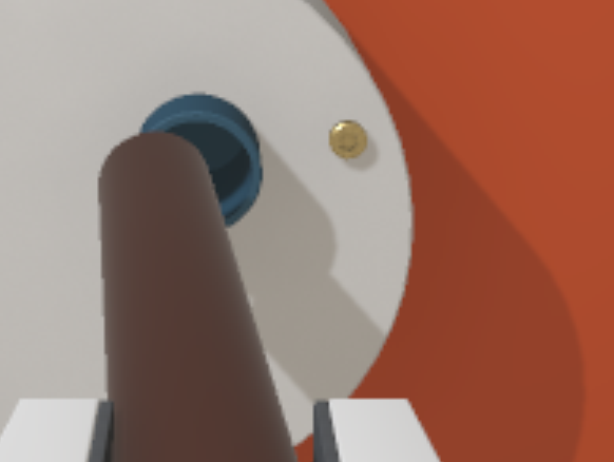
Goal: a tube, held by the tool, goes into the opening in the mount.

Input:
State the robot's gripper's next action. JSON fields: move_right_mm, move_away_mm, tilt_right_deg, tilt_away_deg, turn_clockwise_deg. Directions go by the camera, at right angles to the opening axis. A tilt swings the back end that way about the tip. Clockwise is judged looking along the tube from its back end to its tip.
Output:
{"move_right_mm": 6.1, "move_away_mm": 0.4, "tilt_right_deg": -6, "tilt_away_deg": -1, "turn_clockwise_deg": 0}
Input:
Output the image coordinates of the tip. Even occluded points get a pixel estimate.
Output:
(154,184)
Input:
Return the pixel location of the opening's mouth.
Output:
(196,174)
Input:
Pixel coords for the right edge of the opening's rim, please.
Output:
(252,179)
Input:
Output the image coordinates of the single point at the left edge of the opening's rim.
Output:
(141,169)
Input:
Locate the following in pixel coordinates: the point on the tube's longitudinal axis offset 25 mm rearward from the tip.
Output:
(166,257)
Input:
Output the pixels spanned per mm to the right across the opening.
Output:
6.6
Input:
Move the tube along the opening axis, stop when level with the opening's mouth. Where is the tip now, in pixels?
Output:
(156,168)
